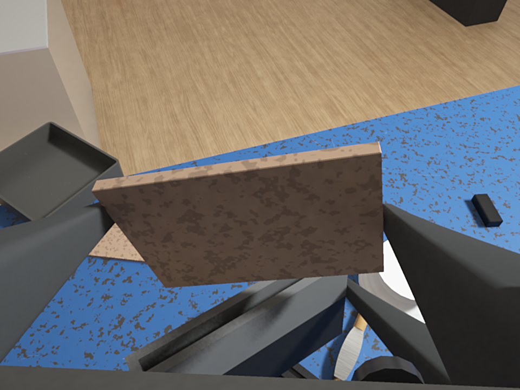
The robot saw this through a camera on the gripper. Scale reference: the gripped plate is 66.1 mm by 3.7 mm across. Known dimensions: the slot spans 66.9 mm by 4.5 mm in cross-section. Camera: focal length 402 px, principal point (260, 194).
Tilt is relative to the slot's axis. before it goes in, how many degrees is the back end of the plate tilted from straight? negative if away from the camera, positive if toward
+5°

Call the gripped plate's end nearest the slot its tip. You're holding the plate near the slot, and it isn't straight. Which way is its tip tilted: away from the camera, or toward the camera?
away

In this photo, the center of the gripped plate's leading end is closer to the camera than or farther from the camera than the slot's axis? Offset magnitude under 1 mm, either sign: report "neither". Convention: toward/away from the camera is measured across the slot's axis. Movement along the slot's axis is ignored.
farther

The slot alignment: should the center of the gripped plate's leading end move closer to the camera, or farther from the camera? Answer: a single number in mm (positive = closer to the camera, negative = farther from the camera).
4

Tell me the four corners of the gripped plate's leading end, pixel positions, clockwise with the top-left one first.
(168, 278), (382, 261), (384, 272), (165, 288)

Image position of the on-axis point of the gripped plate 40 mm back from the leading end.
(231, 182)

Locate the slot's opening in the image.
(245, 305)

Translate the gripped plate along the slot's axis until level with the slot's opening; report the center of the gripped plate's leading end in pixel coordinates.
(270, 290)

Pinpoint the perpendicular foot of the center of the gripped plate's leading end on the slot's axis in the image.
(243, 290)

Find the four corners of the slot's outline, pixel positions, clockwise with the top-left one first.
(137, 359), (327, 251), (336, 259), (143, 373)

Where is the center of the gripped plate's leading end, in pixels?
(268, 275)

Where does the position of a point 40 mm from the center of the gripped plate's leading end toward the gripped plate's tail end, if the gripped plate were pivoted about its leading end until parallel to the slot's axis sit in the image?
(257, 167)

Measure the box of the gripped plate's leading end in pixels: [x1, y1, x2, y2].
[165, 261, 384, 288]

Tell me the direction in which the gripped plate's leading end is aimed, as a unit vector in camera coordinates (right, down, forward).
[0.23, 0.68, 0.70]

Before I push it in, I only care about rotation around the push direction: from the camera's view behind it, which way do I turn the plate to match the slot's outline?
Counterclockwise

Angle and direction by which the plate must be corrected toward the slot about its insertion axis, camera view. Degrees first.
37° counterclockwise

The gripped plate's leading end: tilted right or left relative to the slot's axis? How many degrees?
right, 9°
